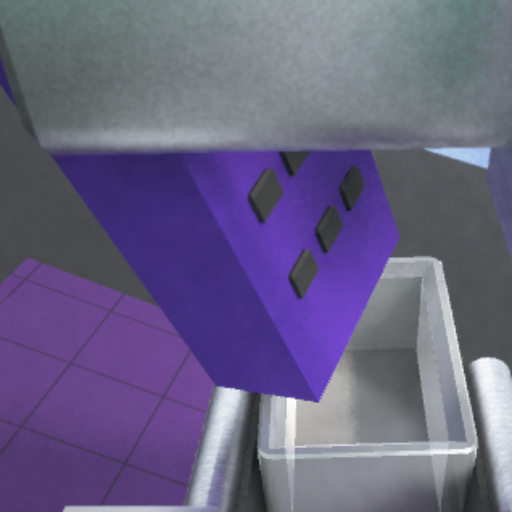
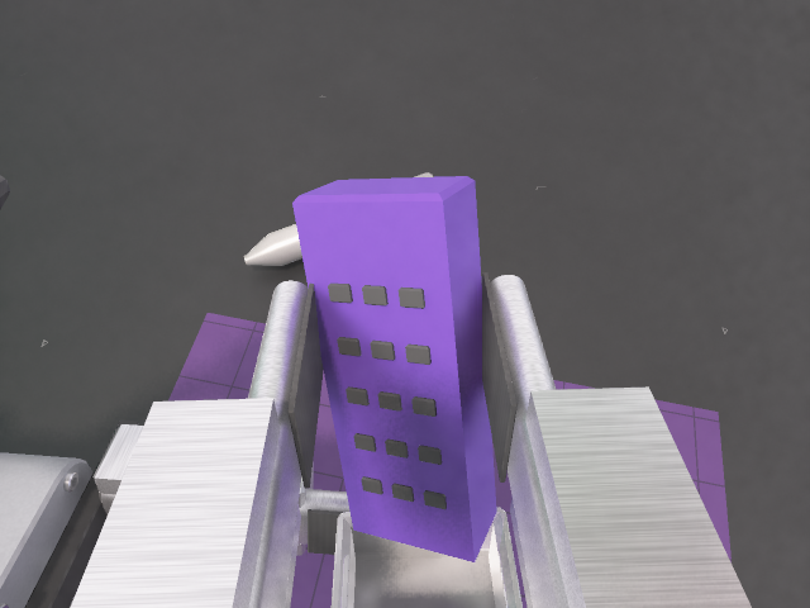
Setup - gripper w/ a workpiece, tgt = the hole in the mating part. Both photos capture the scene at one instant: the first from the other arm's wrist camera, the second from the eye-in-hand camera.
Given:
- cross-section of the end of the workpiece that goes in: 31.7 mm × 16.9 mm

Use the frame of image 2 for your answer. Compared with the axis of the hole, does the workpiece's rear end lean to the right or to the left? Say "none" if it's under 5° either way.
Left

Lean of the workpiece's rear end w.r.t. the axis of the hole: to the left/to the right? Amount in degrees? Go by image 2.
Left, 6°

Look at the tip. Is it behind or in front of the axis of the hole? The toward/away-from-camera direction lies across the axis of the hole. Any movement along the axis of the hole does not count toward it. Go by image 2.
Behind

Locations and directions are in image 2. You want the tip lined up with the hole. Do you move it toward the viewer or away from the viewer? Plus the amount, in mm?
Toward, 7.1 mm

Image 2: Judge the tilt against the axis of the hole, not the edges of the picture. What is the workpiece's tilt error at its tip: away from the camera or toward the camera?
The tip is off by 17° toward the camera.

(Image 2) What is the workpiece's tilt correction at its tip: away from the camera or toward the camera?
The tip needs 17° away from the camera.

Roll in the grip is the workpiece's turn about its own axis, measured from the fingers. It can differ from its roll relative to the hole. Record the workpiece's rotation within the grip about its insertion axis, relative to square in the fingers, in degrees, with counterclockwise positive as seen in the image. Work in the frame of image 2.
-26°

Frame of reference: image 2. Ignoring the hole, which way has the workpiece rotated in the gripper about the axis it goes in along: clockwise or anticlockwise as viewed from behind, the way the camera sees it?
clockwise

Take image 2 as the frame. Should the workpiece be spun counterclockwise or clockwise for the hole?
Counterclockwise
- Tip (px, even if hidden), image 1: (314, 313)
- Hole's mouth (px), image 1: (361, 342)
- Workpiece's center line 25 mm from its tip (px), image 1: (246, 177)
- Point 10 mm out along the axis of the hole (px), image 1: (361, 290)
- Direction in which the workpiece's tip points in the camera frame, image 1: [0.28, 0.61, 0.74]
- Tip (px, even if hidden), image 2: (425, 524)
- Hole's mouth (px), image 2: (424, 562)
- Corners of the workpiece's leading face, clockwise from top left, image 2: (386, 493), (491, 518), (471, 561), (360, 531)
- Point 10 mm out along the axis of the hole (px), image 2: (424, 541)
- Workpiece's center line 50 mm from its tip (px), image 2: (403, 345)
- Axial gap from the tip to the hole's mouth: 5.3 mm
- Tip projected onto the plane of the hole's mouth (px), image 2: (425, 535)
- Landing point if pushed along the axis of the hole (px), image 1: (315, 340)
